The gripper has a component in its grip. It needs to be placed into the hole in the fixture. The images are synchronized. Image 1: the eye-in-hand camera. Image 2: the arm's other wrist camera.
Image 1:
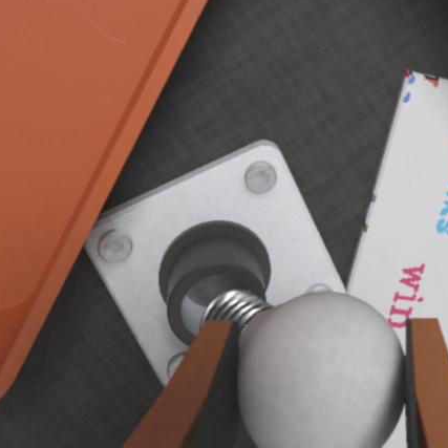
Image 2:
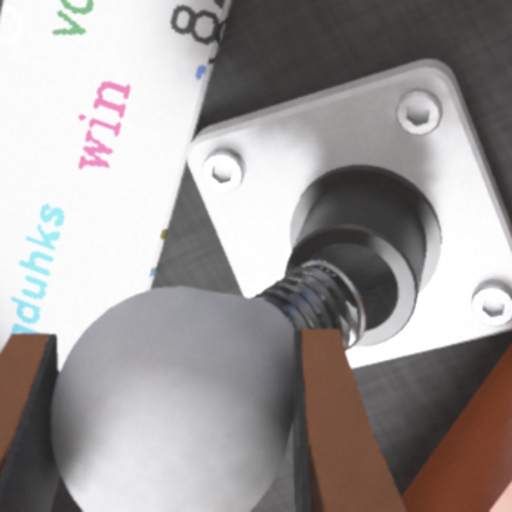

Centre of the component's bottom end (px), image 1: (227, 320)
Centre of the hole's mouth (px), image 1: (217, 308)
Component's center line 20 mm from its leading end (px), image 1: (294, 362)
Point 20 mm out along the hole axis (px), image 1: (220, 370)
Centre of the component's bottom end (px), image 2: (332, 302)
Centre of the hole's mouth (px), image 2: (349, 288)
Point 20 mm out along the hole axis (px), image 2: (322, 378)
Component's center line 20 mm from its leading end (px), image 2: (220, 378)
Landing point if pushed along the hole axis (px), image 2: (337, 285)
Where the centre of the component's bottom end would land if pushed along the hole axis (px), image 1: (226, 308)

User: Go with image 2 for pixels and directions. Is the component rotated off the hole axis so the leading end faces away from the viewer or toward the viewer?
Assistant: Toward

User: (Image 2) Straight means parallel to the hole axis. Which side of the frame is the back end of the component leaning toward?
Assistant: Left

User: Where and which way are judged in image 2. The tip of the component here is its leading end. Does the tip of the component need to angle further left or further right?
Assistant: Further left

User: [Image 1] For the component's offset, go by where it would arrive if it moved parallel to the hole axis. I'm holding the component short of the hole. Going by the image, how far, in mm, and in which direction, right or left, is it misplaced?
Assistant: 2 mm, right
